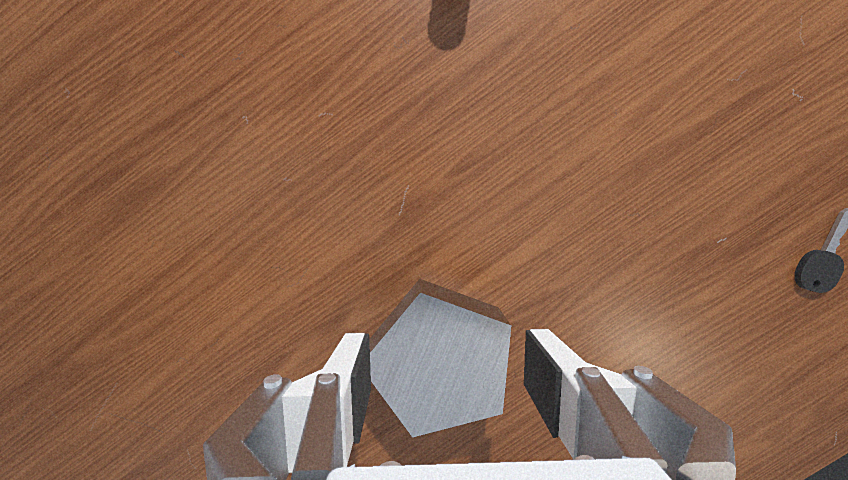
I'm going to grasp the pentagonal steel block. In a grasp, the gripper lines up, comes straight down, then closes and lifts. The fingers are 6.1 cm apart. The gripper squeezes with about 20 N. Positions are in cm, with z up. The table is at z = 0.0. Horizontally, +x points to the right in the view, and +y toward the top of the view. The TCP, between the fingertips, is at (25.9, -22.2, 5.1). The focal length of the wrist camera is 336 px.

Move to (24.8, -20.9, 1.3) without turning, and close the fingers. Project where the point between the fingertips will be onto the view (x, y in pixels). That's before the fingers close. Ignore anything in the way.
(418, 297)

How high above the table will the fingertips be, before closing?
1.3 cm

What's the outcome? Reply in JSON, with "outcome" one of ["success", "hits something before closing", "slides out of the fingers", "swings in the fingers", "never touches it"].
{"outcome": "hits something before closing"}

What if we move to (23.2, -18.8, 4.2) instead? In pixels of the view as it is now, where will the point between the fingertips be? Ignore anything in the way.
(379, 270)

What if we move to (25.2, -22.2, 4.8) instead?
(428, 355)
